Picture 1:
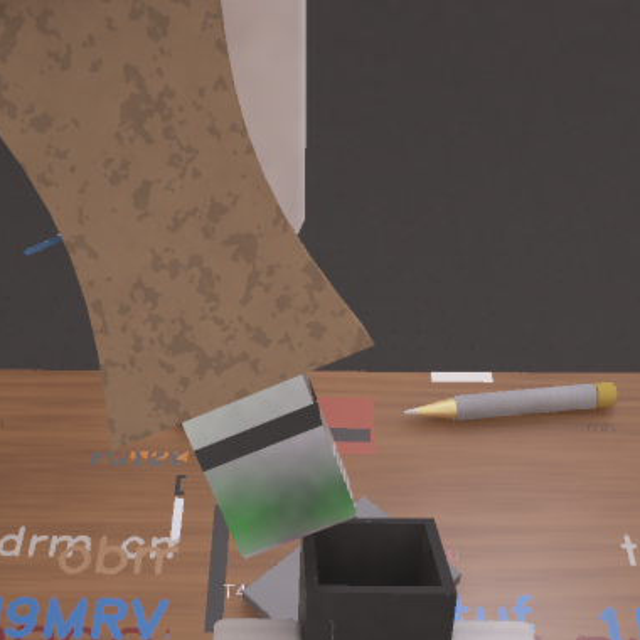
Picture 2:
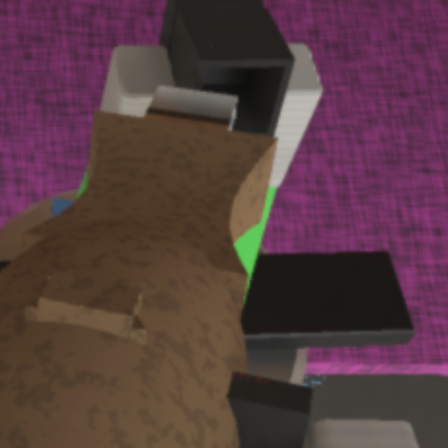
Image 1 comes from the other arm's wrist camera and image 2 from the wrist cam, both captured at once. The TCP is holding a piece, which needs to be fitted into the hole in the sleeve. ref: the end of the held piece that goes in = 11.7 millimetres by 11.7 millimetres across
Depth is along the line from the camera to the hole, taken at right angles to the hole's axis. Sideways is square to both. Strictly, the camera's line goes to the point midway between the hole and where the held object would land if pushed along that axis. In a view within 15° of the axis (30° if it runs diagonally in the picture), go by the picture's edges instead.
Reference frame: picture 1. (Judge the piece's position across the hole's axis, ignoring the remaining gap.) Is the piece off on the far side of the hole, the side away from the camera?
No
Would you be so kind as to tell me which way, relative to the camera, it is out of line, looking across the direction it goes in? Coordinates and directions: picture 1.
Toward the camera
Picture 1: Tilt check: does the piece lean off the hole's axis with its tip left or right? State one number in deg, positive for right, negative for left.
23.7
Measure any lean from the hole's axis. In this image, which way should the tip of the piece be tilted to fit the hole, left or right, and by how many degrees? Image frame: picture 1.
Left, 23.7 degrees
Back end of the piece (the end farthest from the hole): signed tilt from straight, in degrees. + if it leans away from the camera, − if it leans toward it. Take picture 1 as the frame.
8.3°
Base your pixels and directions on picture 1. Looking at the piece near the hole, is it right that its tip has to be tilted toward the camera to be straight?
No
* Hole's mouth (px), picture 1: [374, 552]
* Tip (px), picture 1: [298, 518]
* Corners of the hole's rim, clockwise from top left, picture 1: [313, 522], [424, 523], [442, 586], [318, 585]
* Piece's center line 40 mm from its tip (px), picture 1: [131, 121]
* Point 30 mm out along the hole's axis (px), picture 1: [396, 264]
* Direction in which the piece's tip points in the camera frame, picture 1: [0.38, 0.88, 0.29]
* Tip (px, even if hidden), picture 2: [193, 125]
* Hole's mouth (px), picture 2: [238, 101]
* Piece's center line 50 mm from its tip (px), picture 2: [129, 291]
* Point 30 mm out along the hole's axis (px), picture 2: [294, 224]
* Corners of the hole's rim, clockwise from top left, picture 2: [206, 67], [285, 66], [267, 133], [192, 134]
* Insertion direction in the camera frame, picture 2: [-0.07, -0.70, 0.72]
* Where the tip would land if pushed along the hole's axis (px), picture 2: [186, 108]
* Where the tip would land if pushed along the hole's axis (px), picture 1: [297, 558]
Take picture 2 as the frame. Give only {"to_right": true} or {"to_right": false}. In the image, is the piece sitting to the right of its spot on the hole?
{"to_right": false}
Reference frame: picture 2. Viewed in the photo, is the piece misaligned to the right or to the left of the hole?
Left
